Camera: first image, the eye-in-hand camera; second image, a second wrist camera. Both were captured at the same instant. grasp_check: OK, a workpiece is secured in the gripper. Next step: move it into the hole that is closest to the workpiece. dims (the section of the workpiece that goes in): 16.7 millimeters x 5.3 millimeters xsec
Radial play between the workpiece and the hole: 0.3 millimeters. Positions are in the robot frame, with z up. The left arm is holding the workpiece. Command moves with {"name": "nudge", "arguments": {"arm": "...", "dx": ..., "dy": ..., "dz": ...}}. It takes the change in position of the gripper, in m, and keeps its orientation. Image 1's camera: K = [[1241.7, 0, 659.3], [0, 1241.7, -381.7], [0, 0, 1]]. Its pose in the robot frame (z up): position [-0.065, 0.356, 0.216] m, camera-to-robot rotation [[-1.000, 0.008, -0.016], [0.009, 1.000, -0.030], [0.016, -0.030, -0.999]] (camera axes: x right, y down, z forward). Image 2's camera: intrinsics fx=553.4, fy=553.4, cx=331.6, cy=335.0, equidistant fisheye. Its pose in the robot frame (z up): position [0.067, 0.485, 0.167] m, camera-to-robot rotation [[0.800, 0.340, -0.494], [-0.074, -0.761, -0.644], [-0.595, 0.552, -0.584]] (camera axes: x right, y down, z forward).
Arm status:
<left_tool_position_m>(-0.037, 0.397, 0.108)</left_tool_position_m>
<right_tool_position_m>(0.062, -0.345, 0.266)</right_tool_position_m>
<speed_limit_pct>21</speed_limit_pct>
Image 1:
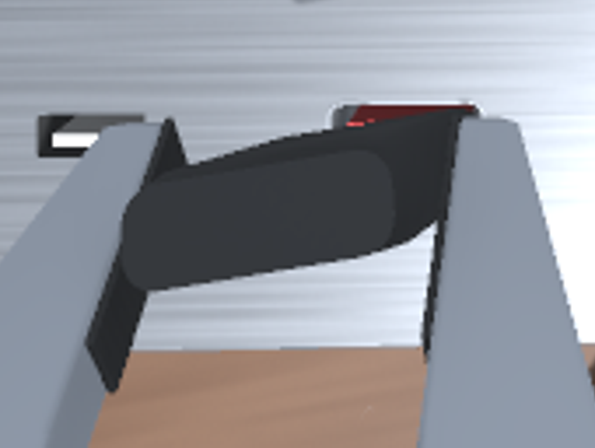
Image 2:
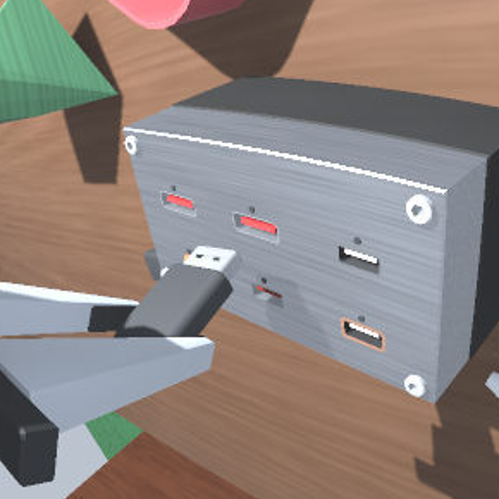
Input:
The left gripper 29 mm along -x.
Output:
{"name": "nudge", "arguments": {"arm": "left", "dx": -0.029, "dy": 0.000, "dz": 0.000}}
